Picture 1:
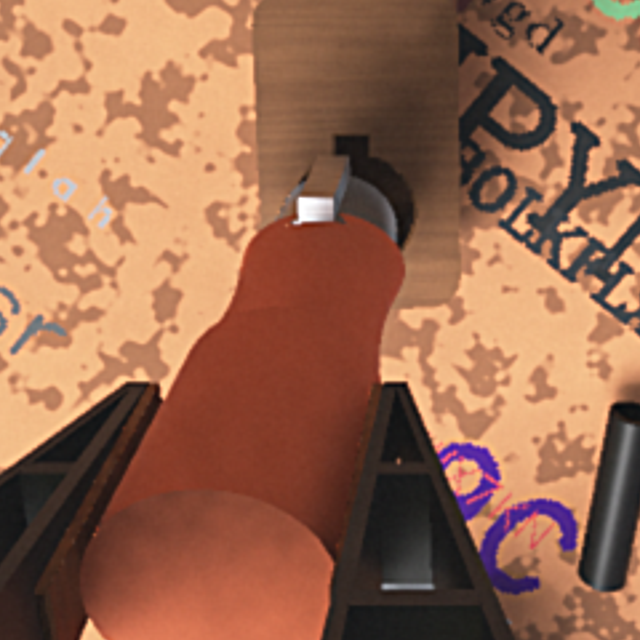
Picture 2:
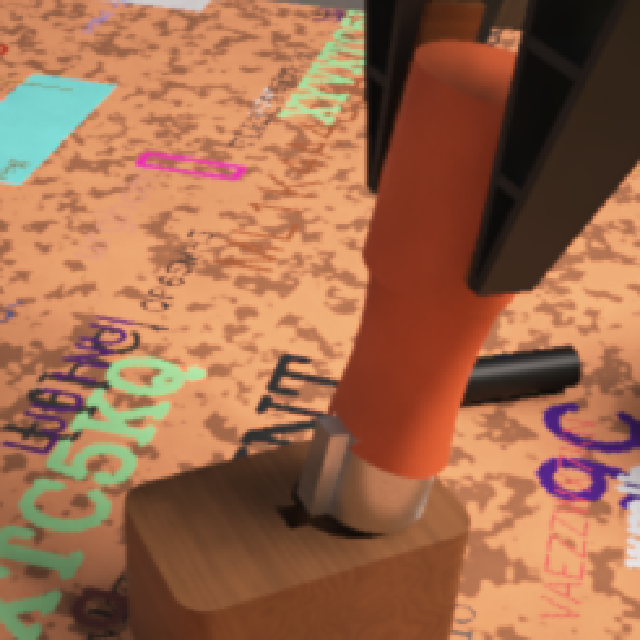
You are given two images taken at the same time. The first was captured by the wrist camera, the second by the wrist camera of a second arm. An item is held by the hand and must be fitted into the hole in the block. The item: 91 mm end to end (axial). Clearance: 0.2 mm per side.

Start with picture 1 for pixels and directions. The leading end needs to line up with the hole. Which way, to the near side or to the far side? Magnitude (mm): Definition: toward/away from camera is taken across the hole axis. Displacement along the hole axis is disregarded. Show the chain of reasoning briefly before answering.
Picture 1: leading end at (338, 225), hole at (353, 213)
Picture 2: leading end at (367, 496), hole at (351, 497)
Let g be the gap along the axis, d the offset away from picture 1's camera, and s the offset to the right in picture 1
s ≈ -2.0 mm
In picture 1 it looks 3.2 mm out along the axis: 0.31 g + 0.95 d + 0.02 s = 3.2
In picture 2 it looks 0.5 mm out along the axis: 0.76 g + 0.13 d + 0.64 s = 0.5
Solving: g = 1.9 mm, d = 2.8 mm
Answer: Near side, 2.8 mm
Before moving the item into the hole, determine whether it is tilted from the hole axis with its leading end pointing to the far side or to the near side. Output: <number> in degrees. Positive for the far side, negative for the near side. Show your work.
If it were straight, the item would be seen about 19° from end-on
It's seen about 28° from end-on
Its rear end leans 28 - 19 = 9° to the far side, so its leading end points to the near side
Answer: -9
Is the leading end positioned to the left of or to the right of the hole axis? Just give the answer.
Left
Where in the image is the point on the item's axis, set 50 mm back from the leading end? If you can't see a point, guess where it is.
(286, 376)
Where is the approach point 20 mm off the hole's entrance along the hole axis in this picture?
(342, 246)
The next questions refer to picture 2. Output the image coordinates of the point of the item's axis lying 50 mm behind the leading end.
(432, 288)
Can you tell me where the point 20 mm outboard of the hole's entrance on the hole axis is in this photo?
(359, 420)
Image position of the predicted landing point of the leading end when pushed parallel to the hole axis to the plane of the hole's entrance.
(366, 503)
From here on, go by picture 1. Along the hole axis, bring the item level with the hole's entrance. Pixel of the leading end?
(339, 222)
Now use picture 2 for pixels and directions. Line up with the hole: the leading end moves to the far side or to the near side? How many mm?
Far side, 1.4 mm
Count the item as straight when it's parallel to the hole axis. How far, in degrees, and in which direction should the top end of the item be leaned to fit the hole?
9° to the left
